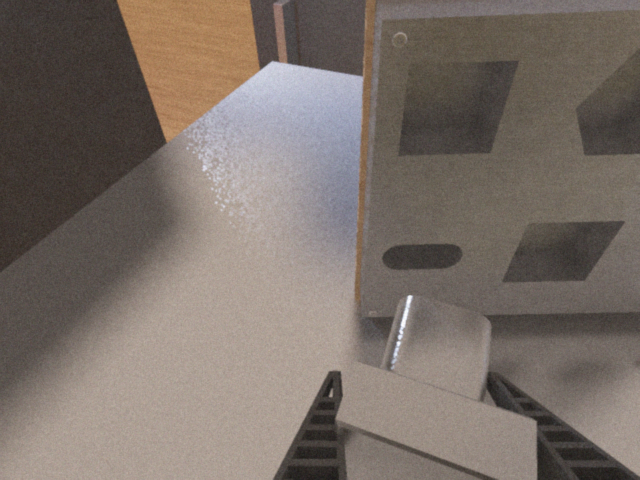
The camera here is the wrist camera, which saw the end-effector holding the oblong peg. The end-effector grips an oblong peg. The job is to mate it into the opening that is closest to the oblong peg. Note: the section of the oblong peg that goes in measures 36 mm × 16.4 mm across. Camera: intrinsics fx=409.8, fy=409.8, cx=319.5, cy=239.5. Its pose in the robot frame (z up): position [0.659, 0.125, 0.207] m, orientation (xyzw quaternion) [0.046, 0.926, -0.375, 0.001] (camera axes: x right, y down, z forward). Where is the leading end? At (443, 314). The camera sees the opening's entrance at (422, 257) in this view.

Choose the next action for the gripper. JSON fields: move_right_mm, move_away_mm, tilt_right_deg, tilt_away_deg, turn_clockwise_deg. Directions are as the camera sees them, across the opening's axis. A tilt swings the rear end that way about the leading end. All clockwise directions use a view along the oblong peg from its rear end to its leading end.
{"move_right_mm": -3.3, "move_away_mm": 5.4, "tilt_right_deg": 19, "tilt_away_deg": 8, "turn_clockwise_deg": -3}

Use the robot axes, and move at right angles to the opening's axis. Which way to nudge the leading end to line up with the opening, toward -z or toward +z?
-z

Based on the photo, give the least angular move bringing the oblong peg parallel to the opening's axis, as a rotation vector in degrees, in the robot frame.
[-2, 0, 20]

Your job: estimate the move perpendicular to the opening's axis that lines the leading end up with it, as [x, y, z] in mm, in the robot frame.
[1.5, -0.1, -6.1]

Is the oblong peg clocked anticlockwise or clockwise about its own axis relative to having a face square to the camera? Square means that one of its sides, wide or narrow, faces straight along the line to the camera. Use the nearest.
clockwise

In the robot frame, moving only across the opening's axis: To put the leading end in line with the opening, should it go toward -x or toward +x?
+x

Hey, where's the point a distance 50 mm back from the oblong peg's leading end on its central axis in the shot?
(421, 438)

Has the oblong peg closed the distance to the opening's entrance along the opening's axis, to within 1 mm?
no

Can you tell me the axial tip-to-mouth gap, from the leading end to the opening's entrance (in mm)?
35.8 mm

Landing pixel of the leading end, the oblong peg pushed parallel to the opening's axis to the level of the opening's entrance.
(427, 248)

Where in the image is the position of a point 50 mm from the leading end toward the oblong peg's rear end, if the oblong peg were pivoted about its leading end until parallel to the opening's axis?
(476, 449)
